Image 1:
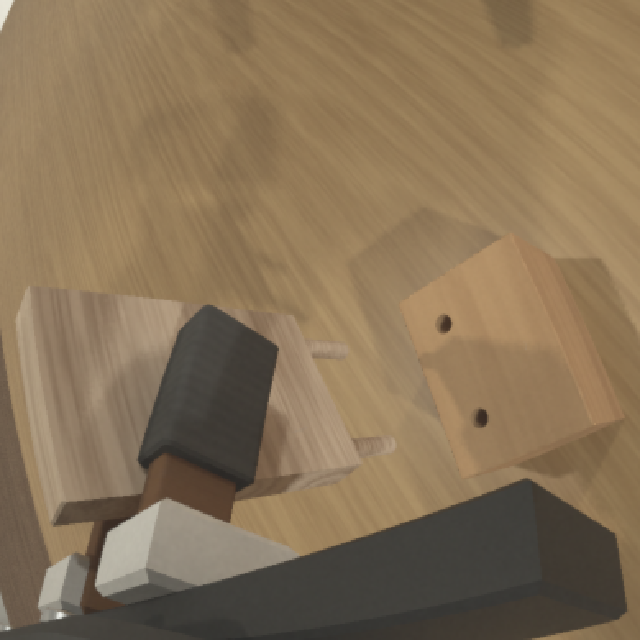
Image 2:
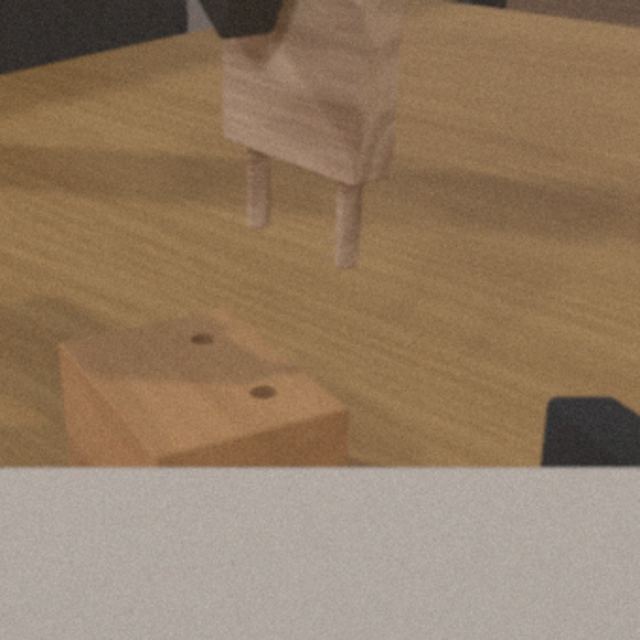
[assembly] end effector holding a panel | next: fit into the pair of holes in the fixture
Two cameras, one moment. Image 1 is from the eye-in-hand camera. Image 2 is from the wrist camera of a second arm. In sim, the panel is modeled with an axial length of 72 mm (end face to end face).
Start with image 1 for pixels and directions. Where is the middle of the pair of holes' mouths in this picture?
(461, 370)
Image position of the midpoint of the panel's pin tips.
(366, 396)
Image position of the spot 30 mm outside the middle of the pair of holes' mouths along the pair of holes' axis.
(383, 365)
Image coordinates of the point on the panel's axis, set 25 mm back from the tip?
(280, 397)
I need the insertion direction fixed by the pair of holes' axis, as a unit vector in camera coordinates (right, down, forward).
[0.60, 0.02, 0.80]
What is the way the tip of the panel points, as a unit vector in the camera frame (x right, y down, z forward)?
[0.61, 0.02, 0.79]
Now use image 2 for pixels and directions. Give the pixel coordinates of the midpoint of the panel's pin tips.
(300, 245)
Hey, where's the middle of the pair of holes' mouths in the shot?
(232, 364)
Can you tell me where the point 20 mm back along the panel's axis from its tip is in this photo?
(303, 133)
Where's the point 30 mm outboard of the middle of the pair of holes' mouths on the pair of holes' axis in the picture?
(229, 205)
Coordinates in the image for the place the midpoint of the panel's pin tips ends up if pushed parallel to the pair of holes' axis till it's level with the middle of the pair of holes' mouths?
(298, 347)
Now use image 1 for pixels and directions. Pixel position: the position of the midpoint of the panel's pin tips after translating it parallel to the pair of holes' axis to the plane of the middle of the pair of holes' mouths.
(417, 395)
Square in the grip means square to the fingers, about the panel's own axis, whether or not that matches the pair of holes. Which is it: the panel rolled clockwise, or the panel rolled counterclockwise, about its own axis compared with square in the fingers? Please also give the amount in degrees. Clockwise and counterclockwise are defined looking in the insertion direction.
10° counterclockwise
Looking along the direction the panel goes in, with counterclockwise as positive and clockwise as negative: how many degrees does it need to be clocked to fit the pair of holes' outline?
-10°
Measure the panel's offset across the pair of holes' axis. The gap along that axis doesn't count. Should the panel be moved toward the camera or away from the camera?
toward the camera
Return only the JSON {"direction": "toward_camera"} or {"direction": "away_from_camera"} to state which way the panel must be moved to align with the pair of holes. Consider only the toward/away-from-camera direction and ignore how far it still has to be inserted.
{"direction": "toward_camera"}
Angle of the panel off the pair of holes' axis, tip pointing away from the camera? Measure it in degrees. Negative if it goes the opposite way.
-1
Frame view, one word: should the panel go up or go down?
up
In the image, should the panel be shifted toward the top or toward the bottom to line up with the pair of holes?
Toward the top
